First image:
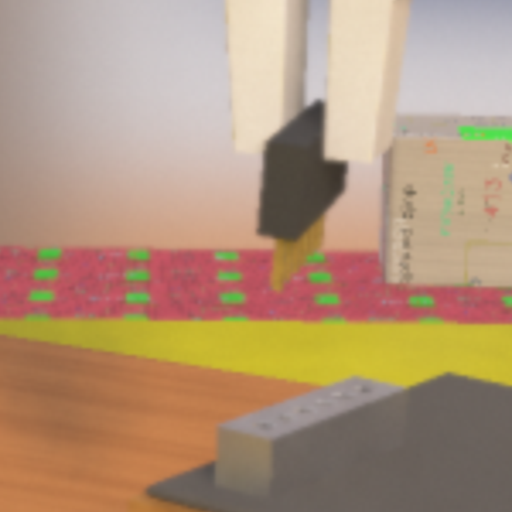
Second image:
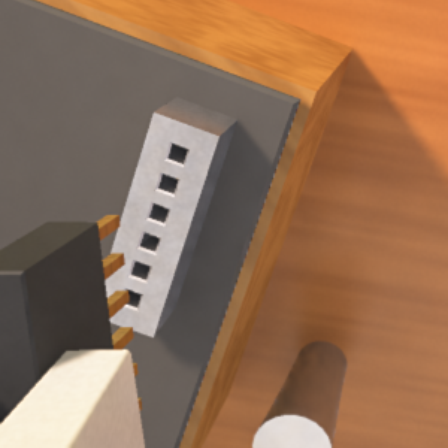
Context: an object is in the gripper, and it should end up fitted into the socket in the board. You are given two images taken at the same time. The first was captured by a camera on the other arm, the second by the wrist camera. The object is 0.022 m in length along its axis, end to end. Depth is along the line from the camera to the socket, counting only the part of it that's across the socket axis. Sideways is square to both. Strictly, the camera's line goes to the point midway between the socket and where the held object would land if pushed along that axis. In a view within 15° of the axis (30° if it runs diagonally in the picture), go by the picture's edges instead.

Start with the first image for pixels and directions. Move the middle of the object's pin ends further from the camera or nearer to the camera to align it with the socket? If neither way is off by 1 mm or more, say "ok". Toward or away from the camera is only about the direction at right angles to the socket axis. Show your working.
The first image: leading end at (297, 267), socket at (315, 406)
The second image: leading end at (125, 314), socket at (153, 228)
Let g be the gap along the axis, d the offset away from the first image's camera, and s the offset to the right in the first image
s ≈ -3.3 mm
In the first image it looks 20.6 mm out along the axis: 0.96 g + 0.29 d = 20.6
In the second image it looks 5.0 mm across the axis (right is positive): 0.86 d - 0.51 s = 5.0
Solving: g = 20.3 mm, d = 3.9 mm
So: Nearer
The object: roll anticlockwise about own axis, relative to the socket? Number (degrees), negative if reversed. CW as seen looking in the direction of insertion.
23
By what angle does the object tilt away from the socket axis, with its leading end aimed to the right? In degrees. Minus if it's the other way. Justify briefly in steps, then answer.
Leading end at (297, 267)
20 mm back along its center line: (310, 135)
If it were straight, that would be at (301, 133)
The difference has a component of 9.0 px to the right
At about 6.83 px/mm, that's 9.0 / 6.83 = 1.3 mm
Its back end leans asin(1.3 / 20) = 4° that way, so its leading end points to the left
So: -4
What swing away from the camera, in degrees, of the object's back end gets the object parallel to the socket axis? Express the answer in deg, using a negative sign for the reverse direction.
3
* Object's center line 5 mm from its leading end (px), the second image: (104, 333)
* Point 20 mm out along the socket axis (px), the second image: (91, 291)
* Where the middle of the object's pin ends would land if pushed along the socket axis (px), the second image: (182, 247)
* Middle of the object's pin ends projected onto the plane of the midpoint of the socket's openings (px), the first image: (293, 398)
